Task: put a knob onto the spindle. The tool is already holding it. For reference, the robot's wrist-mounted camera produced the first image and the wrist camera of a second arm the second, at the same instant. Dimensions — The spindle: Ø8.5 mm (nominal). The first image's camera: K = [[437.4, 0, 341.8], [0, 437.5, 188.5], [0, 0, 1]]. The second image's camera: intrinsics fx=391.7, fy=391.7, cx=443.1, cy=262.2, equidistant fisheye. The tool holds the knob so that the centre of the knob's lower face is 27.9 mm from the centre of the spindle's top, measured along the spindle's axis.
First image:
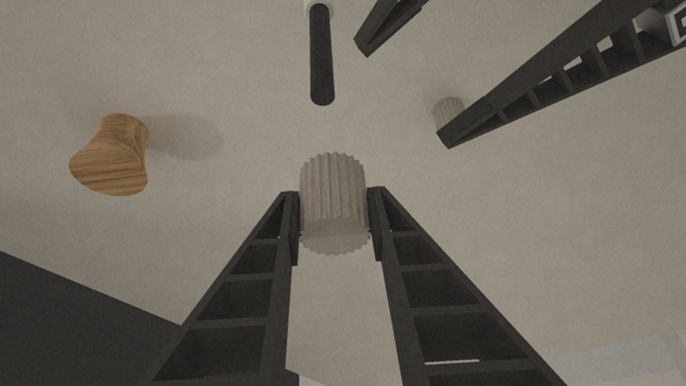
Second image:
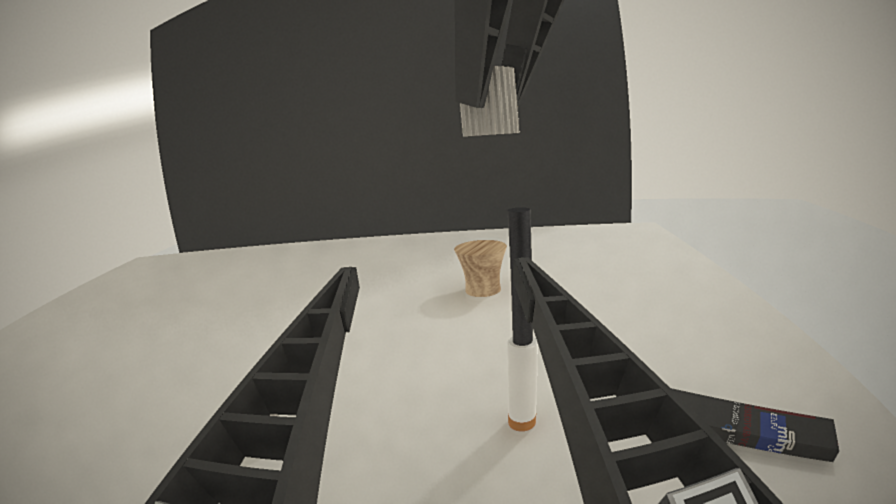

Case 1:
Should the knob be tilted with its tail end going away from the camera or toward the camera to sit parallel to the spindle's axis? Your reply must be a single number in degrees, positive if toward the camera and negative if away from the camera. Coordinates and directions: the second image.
0
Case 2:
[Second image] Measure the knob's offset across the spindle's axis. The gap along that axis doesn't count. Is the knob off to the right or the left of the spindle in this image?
The left
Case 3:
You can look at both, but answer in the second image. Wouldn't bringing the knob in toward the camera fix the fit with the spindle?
Yes
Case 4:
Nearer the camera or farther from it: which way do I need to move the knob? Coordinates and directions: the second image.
Nearer the camera.
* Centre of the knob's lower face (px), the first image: (332, 174)
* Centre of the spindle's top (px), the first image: (322, 96)
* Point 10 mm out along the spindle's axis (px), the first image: (323, 116)
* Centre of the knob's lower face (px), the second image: (491, 134)
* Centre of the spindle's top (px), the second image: (518, 209)
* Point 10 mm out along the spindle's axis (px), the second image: (517, 182)
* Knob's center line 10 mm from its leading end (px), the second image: (488, 107)
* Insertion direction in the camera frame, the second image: [0.10, 0.94, 0.32]
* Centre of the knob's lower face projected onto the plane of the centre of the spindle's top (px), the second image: (496, 209)
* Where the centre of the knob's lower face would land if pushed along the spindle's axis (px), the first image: (328, 114)
